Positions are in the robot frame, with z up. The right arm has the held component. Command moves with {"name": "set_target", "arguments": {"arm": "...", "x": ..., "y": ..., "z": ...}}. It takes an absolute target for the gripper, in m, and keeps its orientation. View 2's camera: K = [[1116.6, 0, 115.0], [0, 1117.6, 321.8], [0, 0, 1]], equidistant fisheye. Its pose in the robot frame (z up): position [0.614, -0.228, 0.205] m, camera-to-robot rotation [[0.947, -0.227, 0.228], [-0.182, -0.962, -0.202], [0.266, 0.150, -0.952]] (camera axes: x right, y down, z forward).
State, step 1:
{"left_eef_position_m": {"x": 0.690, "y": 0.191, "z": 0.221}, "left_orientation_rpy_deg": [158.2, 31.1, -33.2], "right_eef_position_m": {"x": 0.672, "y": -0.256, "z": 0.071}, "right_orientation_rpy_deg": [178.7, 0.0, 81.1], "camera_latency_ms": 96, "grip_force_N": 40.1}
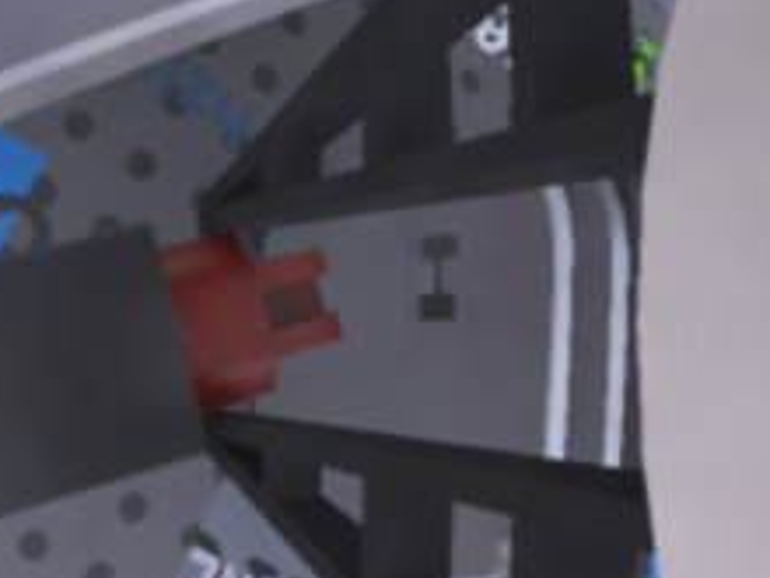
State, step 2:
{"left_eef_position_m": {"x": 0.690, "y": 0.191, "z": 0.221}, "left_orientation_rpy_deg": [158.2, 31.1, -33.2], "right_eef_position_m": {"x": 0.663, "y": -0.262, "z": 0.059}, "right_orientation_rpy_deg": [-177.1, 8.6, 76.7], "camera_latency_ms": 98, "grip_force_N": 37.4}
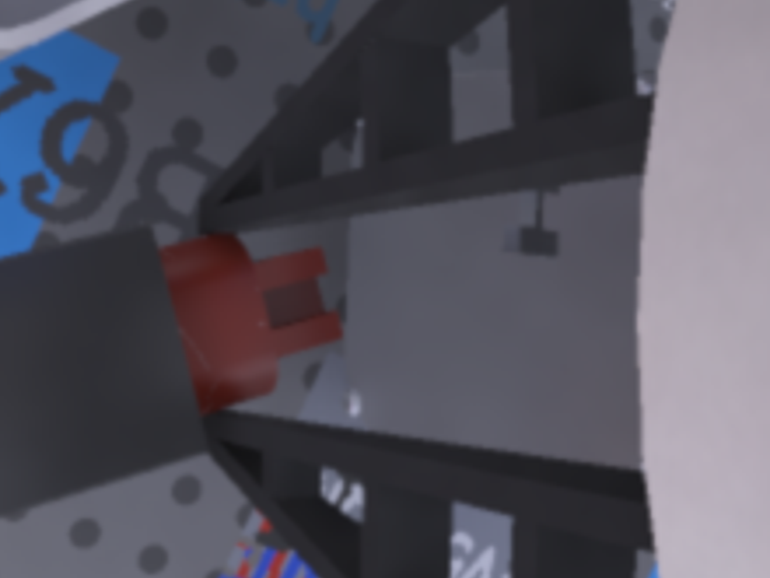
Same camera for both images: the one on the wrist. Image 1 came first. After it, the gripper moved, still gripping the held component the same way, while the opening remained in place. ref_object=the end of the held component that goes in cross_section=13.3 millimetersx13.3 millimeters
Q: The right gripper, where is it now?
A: {"x": 0.663, "y": -0.262, "z": 0.059}
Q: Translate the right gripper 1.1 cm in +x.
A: {"name": "set_target", "arguments": {"arm": "right", "x": 0.674, "y": -0.262, "z": 0.059}}
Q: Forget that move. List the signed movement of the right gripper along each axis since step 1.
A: {"x": -0.009, "y": -0.006, "z": -0.012}
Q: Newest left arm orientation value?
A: [158.2, 31.1, -33.2]
